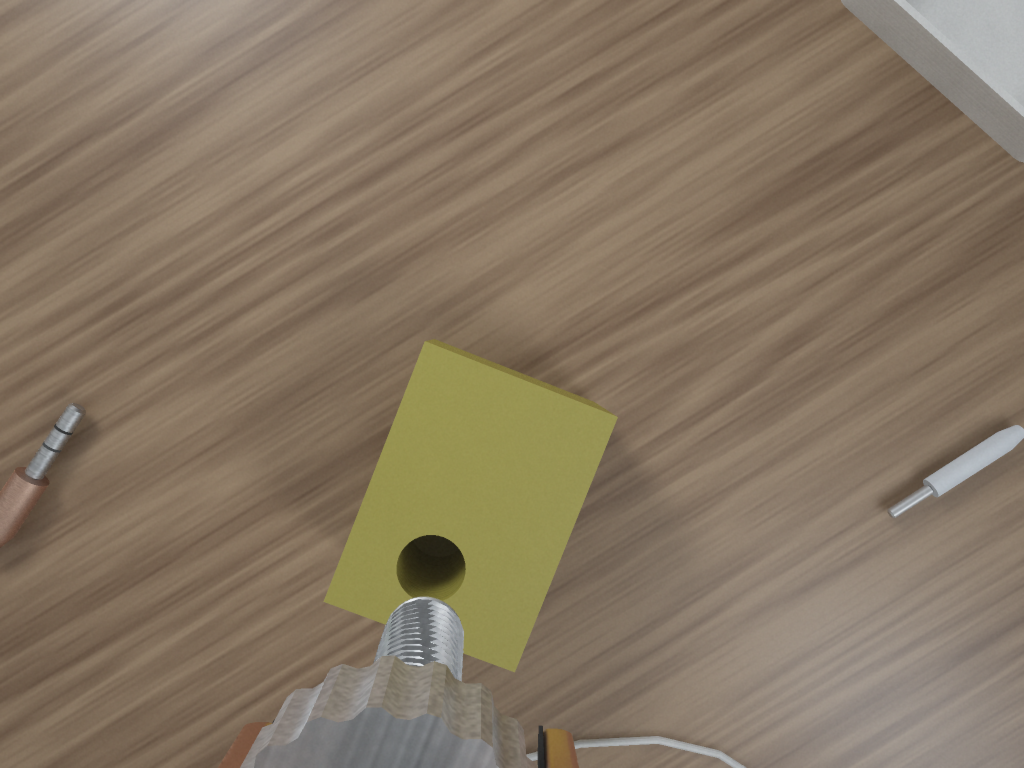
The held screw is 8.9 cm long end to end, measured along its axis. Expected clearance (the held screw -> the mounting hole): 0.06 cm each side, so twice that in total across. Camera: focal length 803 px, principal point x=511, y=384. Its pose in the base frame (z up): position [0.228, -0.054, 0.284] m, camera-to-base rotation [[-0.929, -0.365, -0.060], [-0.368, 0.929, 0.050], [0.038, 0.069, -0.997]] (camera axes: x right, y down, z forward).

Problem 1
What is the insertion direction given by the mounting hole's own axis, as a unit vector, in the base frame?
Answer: [0.00, 0.00, -1.00]
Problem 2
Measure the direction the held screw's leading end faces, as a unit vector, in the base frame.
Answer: [0.00, 0.00, -1.00]
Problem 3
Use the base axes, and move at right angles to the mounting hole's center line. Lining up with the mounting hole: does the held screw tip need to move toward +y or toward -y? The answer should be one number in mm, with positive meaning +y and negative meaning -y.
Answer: -2
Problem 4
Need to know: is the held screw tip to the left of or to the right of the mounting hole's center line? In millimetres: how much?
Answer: Right, 2 mm
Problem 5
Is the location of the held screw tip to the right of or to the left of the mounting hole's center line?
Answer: Right
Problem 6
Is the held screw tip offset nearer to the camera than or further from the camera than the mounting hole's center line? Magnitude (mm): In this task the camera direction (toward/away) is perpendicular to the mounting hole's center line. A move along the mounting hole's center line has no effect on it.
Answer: Further, 2 mm
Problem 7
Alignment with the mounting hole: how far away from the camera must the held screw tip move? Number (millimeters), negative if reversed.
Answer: -2
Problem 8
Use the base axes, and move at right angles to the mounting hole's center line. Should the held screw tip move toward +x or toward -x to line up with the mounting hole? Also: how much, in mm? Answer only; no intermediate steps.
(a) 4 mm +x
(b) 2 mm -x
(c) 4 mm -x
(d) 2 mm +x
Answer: d
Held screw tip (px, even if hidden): x=424, y=633
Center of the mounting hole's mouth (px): x=431, y=568
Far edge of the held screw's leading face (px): x=417, y=668
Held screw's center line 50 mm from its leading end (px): x=405, y=734
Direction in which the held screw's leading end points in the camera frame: [-0.04, -0.07, 1.00]
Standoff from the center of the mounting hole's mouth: 46 mm
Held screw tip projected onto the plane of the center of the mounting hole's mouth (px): x=434, y=576
